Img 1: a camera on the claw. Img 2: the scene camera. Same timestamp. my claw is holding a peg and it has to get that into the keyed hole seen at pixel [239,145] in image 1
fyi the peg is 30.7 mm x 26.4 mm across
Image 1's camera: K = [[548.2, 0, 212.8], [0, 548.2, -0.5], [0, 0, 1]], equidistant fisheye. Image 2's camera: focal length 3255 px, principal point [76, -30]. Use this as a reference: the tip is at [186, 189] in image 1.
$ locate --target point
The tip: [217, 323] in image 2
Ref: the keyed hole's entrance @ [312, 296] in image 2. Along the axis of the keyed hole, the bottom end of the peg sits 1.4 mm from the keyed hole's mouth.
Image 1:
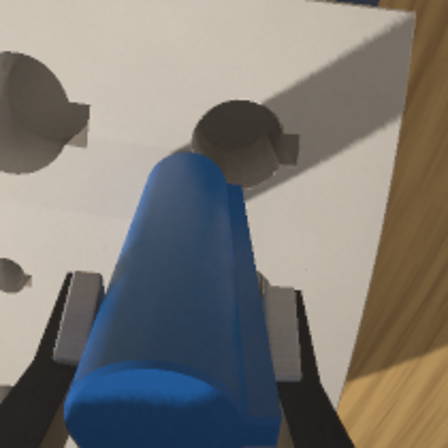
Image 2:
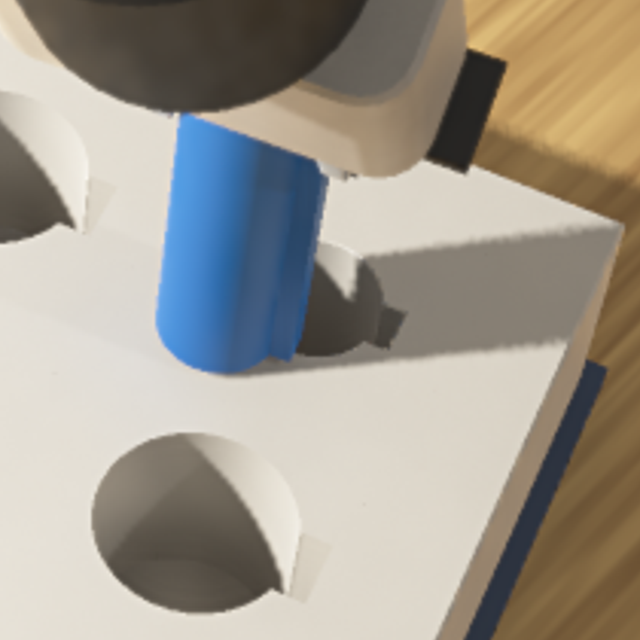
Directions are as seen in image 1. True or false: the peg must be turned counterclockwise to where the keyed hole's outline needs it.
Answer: False

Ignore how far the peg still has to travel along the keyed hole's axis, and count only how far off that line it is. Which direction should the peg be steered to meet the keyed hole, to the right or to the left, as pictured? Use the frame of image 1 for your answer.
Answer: It should be steered to the right.

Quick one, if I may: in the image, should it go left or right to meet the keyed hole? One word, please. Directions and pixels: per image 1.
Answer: right

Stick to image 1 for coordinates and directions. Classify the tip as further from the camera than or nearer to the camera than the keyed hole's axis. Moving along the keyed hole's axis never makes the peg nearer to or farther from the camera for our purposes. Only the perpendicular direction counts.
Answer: further

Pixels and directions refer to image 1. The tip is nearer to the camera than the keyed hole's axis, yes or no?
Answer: no

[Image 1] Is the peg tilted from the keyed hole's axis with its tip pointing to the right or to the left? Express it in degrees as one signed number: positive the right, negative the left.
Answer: 0

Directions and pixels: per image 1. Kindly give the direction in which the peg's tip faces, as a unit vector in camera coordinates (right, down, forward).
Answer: [0.00, 0.01, 1.00]

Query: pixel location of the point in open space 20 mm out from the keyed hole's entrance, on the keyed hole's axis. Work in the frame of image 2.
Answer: [322, 241]

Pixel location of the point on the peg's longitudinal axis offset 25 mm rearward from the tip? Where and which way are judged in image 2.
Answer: [227, 254]

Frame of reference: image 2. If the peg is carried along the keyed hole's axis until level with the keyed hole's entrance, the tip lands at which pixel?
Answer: [217, 327]

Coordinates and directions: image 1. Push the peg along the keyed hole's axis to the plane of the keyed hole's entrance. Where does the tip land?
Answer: [187, 188]

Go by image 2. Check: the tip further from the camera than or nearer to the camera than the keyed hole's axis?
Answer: nearer

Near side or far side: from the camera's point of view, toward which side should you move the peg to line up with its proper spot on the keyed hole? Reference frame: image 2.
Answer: Far side
